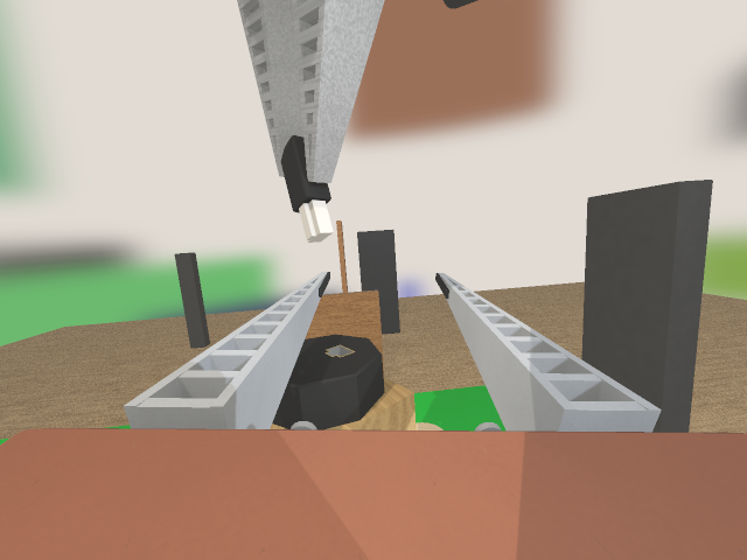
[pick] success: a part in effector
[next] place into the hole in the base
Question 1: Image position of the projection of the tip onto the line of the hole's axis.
(329, 237)
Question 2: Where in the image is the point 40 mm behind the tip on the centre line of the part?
(299, 154)
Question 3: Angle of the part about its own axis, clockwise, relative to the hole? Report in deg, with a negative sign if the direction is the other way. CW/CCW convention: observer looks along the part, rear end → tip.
-3.2
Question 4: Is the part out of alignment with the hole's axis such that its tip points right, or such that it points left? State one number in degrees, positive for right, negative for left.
8.7
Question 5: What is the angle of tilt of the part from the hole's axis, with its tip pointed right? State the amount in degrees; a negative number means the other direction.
8.7
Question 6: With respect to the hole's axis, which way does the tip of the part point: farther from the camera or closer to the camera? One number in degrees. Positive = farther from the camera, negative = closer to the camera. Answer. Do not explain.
-16.3
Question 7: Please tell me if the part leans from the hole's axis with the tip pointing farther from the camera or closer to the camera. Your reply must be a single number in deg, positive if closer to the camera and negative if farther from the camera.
16.3
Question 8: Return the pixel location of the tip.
(320, 237)
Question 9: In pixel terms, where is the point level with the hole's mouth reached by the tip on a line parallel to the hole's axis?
(331, 353)
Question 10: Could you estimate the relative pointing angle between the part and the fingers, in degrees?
33.4°
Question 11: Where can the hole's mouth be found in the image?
(340, 350)
